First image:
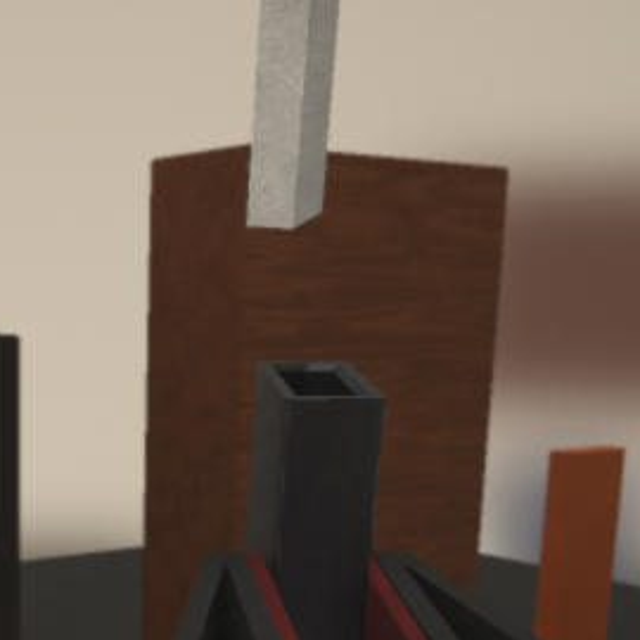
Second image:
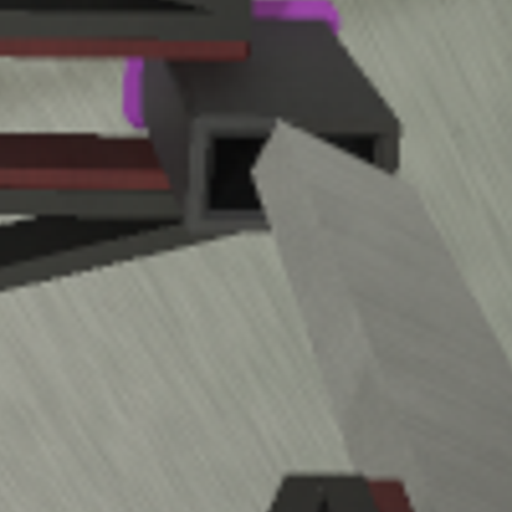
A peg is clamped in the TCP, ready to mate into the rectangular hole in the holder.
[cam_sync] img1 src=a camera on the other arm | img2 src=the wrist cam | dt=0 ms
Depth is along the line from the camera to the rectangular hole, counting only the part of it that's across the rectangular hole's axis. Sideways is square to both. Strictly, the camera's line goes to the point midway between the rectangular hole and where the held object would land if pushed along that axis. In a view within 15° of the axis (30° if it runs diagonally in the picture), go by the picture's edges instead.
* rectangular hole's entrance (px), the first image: (317, 378)
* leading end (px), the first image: (285, 218)
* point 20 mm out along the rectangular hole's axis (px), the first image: (332, 186)
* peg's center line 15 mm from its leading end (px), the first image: (296, 62)
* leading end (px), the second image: (333, 179)
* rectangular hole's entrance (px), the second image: (293, 175)
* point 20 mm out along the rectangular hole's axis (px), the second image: (333, 246)
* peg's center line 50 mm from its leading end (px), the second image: (432, 403)
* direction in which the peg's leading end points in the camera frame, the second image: [0.00, -0.40, 0.92]
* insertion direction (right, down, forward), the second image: [-0.05, -0.40, 0.92]
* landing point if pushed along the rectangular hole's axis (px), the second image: (299, 123)
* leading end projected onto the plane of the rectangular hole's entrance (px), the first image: (275, 378)

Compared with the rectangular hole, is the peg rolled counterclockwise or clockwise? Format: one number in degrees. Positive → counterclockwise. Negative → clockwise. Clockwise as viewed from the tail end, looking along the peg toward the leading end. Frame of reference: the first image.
-25

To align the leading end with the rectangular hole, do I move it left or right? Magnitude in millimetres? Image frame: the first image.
right, 5 mm

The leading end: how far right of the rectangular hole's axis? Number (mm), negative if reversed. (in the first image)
-5

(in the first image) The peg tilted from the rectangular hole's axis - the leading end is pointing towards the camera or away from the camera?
away

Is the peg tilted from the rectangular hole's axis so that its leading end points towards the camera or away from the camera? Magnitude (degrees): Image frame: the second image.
away, 1°

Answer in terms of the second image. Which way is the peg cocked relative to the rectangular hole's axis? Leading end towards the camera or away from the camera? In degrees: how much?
away, 1°
